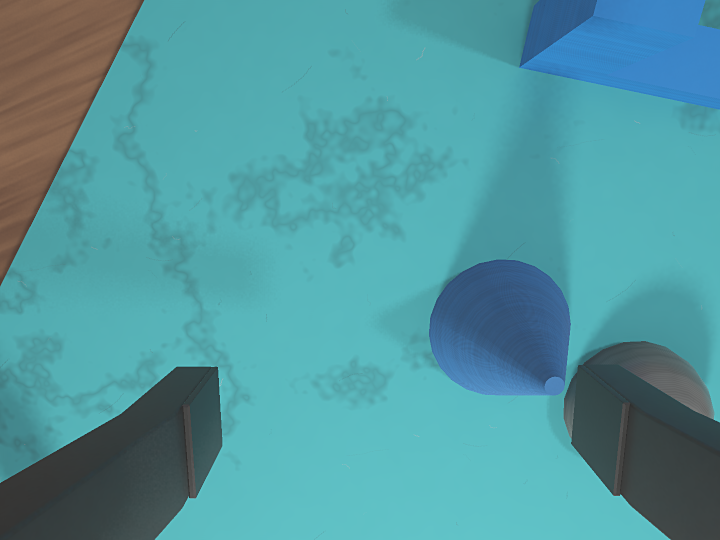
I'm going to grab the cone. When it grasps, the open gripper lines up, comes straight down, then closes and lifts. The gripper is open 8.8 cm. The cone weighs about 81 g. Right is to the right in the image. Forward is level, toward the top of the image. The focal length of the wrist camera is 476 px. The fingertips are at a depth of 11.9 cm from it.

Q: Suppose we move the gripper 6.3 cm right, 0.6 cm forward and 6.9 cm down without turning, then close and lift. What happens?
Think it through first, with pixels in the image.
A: Open fingertips: (431, 310) and (656, 309)
Their height above the table: 4.3 cm
Way in: clear.
The fingers overlap it by 0.6 cm from their tips.
They only catch its edge, so the first finger pushes it aside.
Answer: A finger catches its edge, and pushes it aside.

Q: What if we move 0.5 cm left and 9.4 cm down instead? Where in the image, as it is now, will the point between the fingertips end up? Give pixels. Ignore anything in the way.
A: (369, 307)

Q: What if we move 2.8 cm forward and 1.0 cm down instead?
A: (395, 287)
